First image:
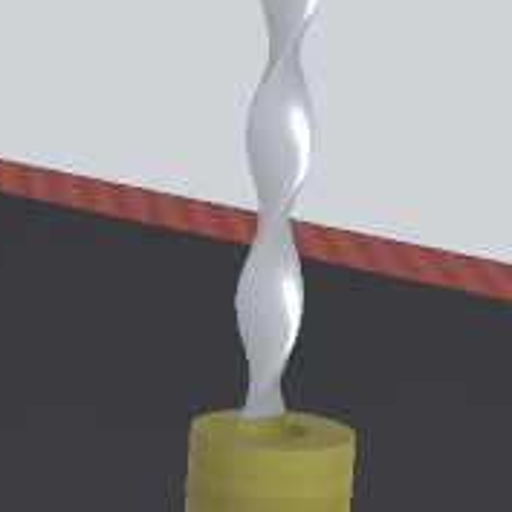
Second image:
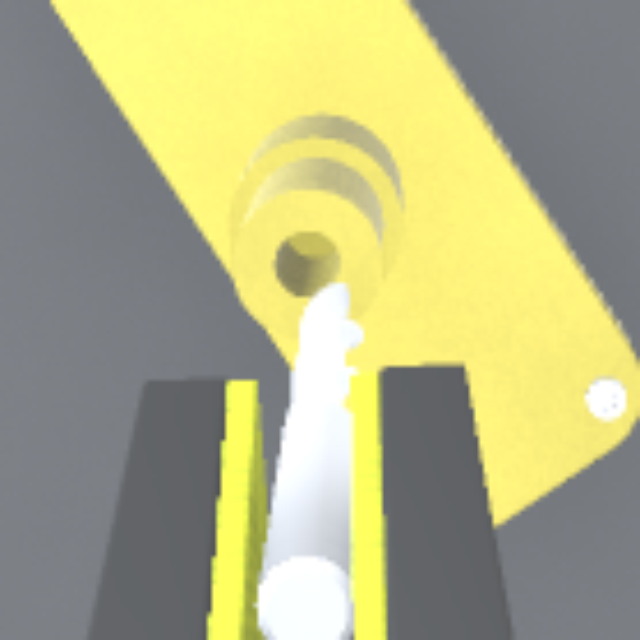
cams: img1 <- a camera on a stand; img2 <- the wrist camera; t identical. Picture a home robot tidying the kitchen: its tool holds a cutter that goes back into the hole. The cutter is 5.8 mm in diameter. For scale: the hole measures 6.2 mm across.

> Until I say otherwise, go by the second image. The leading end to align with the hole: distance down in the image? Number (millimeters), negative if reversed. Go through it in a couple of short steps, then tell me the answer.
Leading end at (333, 311), hole at (307, 264)
Gap along the axis ≈ 0.2 mm
Pushed straight in, it lands at (333, 311)
Its miss has a component of 46.8 px down in the image
Scale that way ≈ 10.79 px/mm
Offset = 46.8 / 10.79 = 4.3 mm
Answer: -4.3
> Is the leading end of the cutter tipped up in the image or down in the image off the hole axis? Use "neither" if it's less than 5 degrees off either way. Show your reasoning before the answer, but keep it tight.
Leading end at (333, 311)
50 mm back along its center line: (317, 496)
If it were straight, that would be at (310, 497)
The difference has a component of 1.6 px up in the image
At about 15.18 px/mm, that's 1.6 / 15.18 = 0.1 mm
Its back end leans asin(0.1 / 50) = 0° that way
Answer: neither
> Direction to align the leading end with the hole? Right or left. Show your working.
Leading end at (333, 311), hole at (307, 264)
Gap along the axis ≈ 0.2 mm
Pushed straight in, it lands at (333, 311)
Its miss has a component of 26.0 px right
Scale that way ≈ 10.75 px/mm
Offset = 26.0 / 10.75 = 2.4 mm
Answer: Left
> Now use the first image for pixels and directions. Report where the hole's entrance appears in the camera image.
(273, 429)
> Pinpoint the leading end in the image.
(262, 413)
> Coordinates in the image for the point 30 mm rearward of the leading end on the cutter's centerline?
(283, 68)
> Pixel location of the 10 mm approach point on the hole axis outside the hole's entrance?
(281, 314)
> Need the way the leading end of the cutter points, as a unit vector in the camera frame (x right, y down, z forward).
[-0.06, 0.98, 0.20]
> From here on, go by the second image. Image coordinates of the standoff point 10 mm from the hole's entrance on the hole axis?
(302, 289)
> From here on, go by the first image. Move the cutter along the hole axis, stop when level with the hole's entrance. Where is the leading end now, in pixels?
(262, 415)
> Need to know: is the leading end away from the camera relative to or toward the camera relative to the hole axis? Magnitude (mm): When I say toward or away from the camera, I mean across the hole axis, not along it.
Away, 4.9 mm
